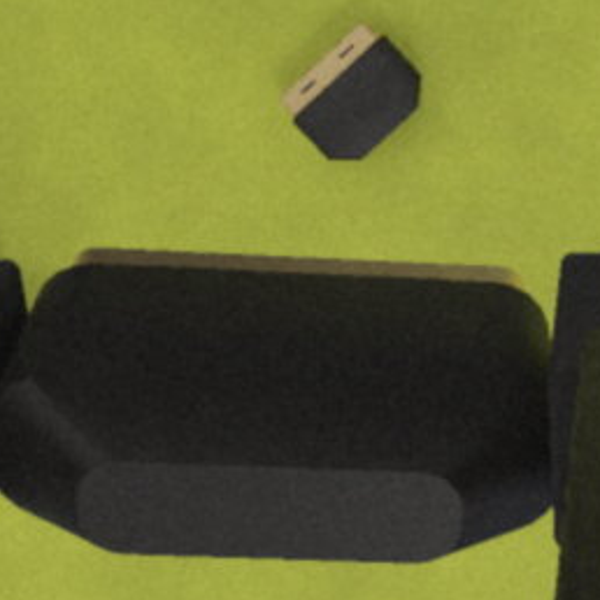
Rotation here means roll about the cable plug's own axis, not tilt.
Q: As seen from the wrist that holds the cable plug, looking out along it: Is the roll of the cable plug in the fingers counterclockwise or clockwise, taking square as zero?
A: clockwise
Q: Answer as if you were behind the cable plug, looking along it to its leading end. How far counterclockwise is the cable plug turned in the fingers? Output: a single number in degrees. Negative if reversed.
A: -7
